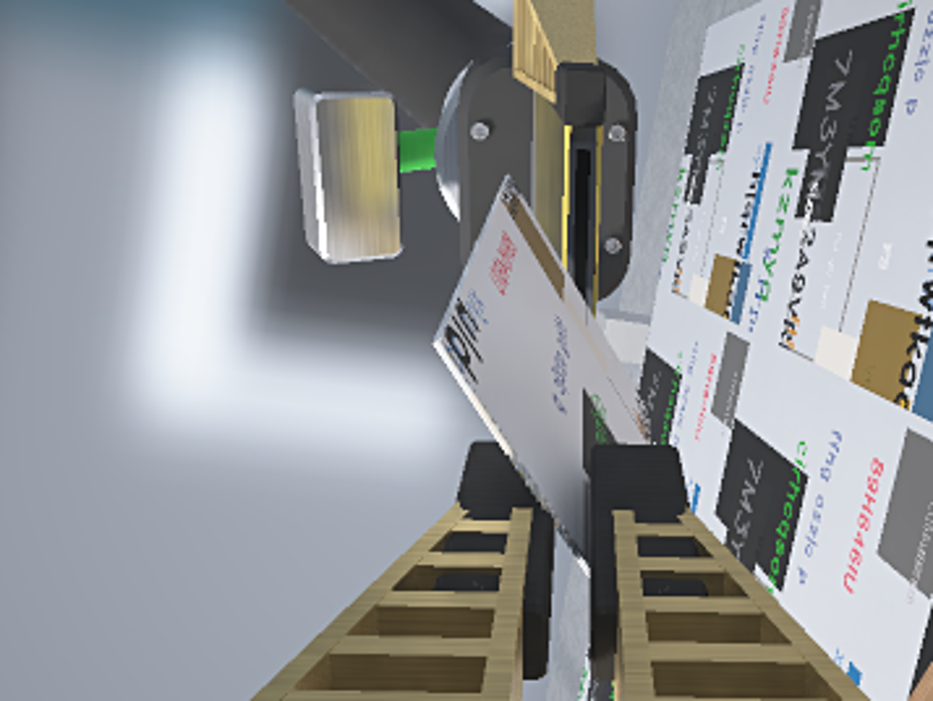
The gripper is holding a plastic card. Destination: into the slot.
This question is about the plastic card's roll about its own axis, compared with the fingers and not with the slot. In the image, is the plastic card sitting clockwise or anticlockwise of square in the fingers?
anticlockwise
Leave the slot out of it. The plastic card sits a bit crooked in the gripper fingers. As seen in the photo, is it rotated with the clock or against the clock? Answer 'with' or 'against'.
against
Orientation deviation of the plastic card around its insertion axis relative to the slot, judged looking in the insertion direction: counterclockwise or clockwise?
counterclockwise
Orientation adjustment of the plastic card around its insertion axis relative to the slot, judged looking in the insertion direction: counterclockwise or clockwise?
clockwise
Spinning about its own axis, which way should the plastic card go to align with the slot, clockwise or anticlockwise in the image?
It should go clockwise.
